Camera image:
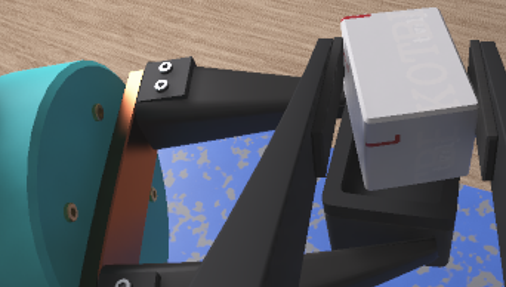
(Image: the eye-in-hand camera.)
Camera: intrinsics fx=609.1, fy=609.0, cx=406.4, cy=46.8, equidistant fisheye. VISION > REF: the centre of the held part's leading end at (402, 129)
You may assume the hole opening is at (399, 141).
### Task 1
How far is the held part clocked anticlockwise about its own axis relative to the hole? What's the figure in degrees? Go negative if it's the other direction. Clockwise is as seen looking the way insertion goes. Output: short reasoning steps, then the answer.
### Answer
Across its leading end, its midline runs from (356, 135) to (447, 123)
Matched to the hole, that would run from (356, 123) to (448, 134)
So it's rolled about 20° anticlockwise
Answer: +20
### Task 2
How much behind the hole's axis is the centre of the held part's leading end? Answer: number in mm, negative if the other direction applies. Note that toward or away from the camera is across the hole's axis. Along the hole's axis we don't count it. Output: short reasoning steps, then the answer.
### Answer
Leading end at (402, 129), hole at (399, 141)
Gap along the axis ≈ 9.8 mm
Pushed straight in, it lands at (402, 154)
Its miss has a component of 12.8 px toward the viewer
Scale that way ≈ 3.2 px/mm
Offset = 12.8 / 3.2 = 4.0 mm
Answer: -4.0
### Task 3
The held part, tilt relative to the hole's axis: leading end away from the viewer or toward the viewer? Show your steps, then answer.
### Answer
If it were straight, the held part would be seen about 39° from end-on
It's seen about 42° from end-on
Its tail end leans 42 - 39 = 3° away from the viewer, so its leading end points toward the viewer
Answer: toward
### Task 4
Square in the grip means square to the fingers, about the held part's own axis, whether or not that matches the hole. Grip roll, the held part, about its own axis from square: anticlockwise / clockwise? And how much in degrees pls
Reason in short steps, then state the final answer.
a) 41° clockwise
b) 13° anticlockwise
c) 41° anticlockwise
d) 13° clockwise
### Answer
Across its leading end, its midline runs from (356, 135) to (447, 123)
Square in the fingers, that would run from (356, 127) to (448, 130)
So it's rolled about 13° anticlockwise
Answer: b
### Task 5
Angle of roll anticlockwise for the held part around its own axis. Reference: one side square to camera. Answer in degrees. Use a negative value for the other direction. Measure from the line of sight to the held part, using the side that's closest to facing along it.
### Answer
+14
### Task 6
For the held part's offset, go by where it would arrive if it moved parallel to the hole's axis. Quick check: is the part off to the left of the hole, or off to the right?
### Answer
It's off to the right.
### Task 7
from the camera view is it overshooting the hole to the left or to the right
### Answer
to the right
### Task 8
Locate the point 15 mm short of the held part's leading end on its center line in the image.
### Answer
(404, 82)
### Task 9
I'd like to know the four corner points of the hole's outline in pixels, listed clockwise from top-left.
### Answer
(364, 86), (452, 96), (440, 204), (339, 192)
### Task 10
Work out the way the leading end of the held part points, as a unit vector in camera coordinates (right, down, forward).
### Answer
[-0.04, 0.77, 0.64]
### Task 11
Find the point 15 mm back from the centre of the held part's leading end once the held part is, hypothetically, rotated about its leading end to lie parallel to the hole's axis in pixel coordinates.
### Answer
(403, 85)
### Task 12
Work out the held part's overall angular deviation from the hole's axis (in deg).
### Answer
4°
